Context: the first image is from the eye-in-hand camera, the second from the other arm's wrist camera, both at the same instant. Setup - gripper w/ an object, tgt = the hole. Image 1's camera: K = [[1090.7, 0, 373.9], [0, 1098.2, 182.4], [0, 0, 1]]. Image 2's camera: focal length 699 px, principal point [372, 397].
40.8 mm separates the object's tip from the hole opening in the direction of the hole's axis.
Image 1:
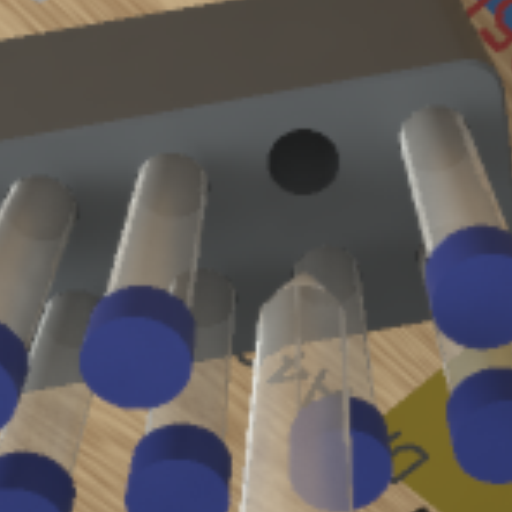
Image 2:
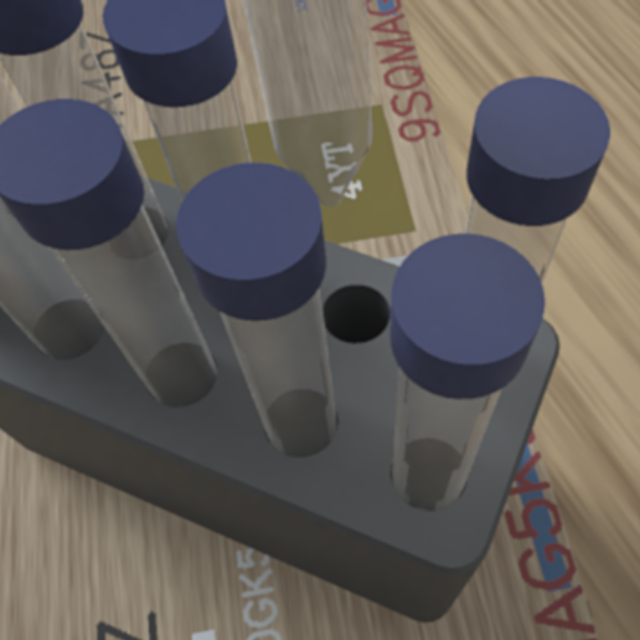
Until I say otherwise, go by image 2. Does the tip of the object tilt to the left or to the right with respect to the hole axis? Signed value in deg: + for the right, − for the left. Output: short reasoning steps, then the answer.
Tip at [330, 198]
30 mm back along its center line: [309, 29]
If it were straight, that would be at [316, 32]
The difference has a component of 6.8 px to the left
At about 8.21 px/mm, that's 6.8 / 8.21 = 0.8 mm
Its tail end leans asin(0.8 / 30) = 2° that way, so its tip points to the right
Answer: 2
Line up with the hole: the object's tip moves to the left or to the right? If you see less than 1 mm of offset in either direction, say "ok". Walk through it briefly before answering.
Tip at [330, 198], hole at [356, 313]
Gap along the axis ≈ 40.8 mm
Pushed straight in, it lands at [341, 326]
Its miss has a component of 15.2 px to the left
Scale that way ≈ 4.65 px/mm
Offset = 15.2 / 4.65 = 3.3 mm
Answer: right
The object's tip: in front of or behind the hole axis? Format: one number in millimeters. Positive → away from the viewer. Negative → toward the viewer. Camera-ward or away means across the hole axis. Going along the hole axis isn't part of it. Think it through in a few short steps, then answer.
Image 2: tip at [330, 198], hole at [356, 313]
Image 1: tip at [303, 282], hole at [303, 162]
Let g be the gap along the axis, d the offset away from image 2's camera, and s the offset to the right in image 2
s ≈ -3.3 mm
In image 2 it looks 18.6 mm out along the axis: 0.52 g + 0.85 d + 0.02 s = 18.6
In image 1 it looks 20.8 mm out along the axis: 0.41 g - 0.74 d - 0.53 s = 20.8
Solving: g = 40.9 mm, d = -3.1 mm
Answer: -3.1
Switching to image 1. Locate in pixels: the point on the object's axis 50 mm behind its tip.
[297, 476]
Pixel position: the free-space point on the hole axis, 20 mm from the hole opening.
[305, 206]
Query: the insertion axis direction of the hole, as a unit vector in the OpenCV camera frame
[-0.08, -0.43, 0.90]
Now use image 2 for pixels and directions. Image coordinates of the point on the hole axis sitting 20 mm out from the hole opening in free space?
[353, 258]
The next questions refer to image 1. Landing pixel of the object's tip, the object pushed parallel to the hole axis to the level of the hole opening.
[300, 181]
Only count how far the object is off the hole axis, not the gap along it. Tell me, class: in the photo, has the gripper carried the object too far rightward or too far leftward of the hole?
It has carried it too far leftward.
